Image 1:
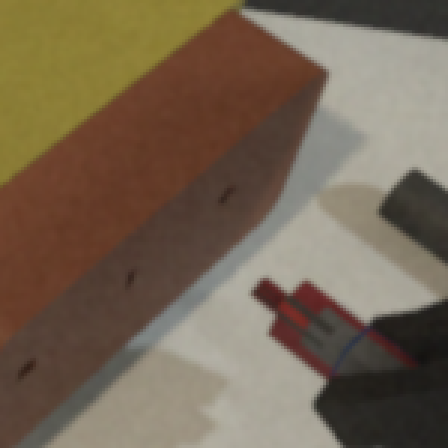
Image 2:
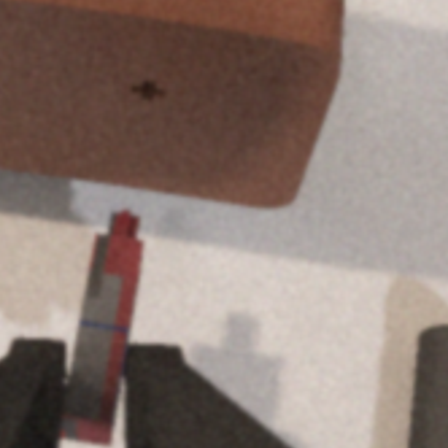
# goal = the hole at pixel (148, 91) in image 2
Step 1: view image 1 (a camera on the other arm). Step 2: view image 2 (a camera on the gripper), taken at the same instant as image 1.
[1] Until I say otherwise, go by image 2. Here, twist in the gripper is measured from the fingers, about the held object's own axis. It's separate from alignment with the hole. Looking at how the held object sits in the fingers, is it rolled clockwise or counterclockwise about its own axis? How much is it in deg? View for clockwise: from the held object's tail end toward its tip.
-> Unclear from this view: probably between 30 degrees clockwise and 6 degrees counterclockwise. A closer look or another angle would help.
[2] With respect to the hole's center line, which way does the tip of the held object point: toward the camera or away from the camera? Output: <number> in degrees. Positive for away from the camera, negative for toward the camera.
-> 0
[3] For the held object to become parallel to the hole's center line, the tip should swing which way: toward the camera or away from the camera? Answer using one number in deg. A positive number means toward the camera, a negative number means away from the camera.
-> 0
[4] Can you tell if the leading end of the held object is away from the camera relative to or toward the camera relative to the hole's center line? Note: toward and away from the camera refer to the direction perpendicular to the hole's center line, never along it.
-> Away
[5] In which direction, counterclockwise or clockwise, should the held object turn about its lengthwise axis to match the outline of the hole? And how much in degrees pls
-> Can't tell exactly from this view: somewhere between 20 degrees clockwise and 16 degrees counterclockwise. A closer look or another angle would help.
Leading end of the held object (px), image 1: (257, 285)
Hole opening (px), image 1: (226, 195)
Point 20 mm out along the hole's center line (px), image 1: (329, 270)
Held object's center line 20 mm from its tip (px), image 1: (357, 362)
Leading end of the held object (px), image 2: (125, 215)
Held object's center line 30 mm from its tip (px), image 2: (87, 431)
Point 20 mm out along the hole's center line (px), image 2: (123, 230)
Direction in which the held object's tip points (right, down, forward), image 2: [0.16, -0.93, 0.33]
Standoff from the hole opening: 1.08 cm
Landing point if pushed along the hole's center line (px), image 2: (138, 147)
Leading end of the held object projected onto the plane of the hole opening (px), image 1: (207, 246)
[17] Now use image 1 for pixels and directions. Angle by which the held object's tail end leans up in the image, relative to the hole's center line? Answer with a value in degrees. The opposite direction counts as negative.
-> 0
